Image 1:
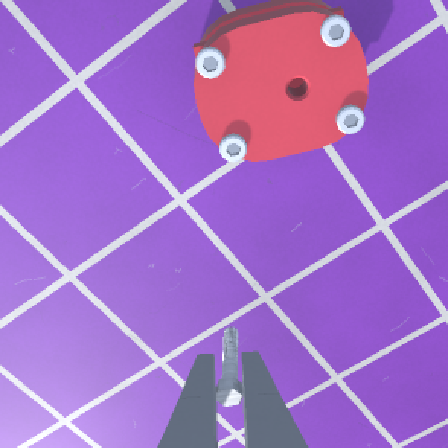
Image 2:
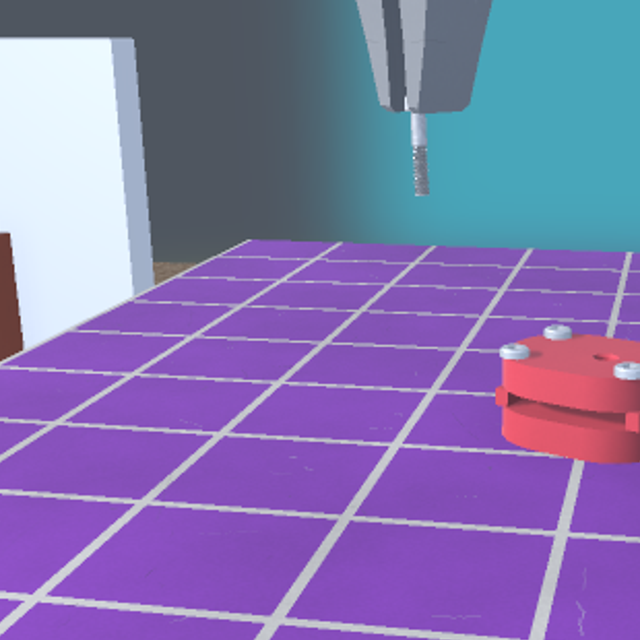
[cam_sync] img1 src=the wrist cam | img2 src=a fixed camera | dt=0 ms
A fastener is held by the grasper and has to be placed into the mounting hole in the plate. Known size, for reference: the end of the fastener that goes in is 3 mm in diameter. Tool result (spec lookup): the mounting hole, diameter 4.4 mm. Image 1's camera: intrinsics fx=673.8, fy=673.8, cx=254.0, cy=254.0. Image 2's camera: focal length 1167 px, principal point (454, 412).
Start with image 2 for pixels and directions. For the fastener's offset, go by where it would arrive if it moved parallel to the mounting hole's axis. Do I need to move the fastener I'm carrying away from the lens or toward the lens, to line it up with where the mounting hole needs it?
I need to move it away from the lens.
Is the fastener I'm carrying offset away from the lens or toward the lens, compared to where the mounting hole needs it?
It's offset toward the lens.
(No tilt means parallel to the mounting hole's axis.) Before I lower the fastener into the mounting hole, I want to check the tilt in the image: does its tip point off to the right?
Yes
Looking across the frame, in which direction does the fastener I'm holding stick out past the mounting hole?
To the left.
